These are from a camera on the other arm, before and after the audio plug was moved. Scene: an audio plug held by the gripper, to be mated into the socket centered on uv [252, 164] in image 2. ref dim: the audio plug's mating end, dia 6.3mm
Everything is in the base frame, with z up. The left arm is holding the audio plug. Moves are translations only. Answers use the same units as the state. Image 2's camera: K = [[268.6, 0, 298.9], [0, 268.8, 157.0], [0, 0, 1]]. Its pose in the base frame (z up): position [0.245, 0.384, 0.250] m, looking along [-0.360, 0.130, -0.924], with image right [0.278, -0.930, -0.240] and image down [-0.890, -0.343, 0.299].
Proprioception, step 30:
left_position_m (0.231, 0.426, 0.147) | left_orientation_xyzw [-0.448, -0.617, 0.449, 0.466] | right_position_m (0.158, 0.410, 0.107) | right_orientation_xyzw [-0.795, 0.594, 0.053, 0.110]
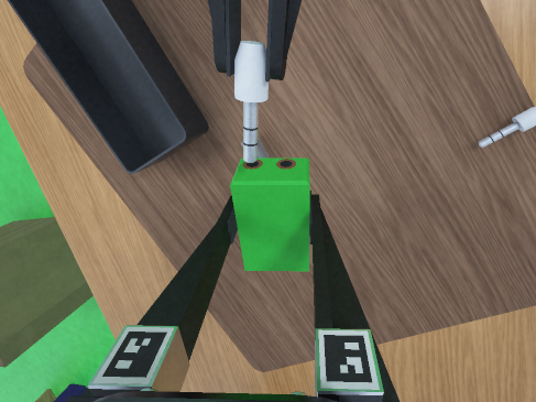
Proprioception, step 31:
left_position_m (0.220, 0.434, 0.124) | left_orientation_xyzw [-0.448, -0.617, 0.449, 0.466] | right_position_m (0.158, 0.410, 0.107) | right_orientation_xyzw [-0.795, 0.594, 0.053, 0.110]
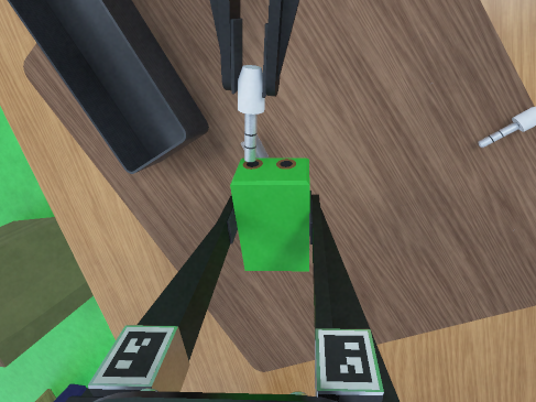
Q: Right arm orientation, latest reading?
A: [-0.795, 0.594, 0.053, 0.110]
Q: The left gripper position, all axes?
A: (0.220, 0.434, 0.124)
